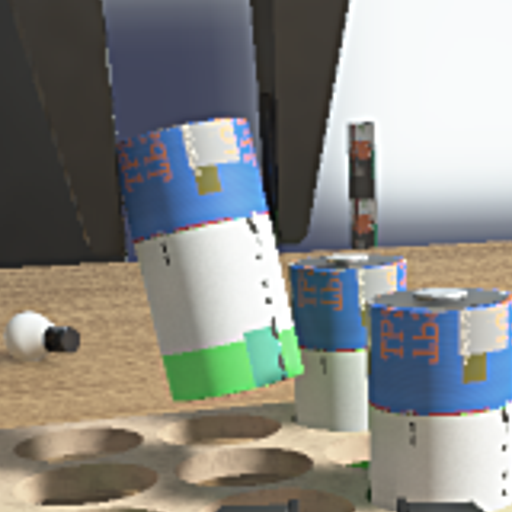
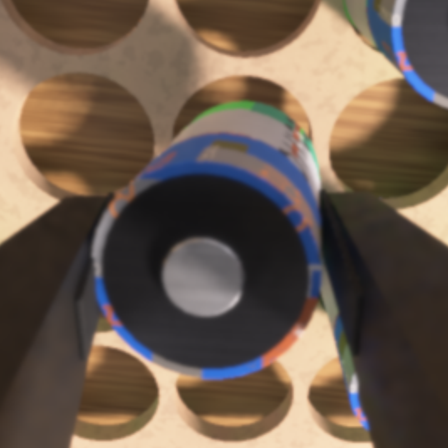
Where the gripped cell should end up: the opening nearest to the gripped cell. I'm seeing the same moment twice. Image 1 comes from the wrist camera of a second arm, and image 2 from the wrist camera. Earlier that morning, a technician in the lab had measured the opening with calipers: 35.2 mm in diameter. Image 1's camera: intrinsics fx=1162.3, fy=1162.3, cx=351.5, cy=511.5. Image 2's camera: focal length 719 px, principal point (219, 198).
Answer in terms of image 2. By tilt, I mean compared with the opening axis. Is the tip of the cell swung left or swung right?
It's swung right.
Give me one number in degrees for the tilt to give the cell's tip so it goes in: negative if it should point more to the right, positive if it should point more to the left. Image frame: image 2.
+7°
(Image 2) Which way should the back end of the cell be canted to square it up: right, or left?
It should be canted right.
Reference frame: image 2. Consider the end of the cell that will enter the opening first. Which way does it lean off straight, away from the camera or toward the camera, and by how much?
Away from the camera, 9°
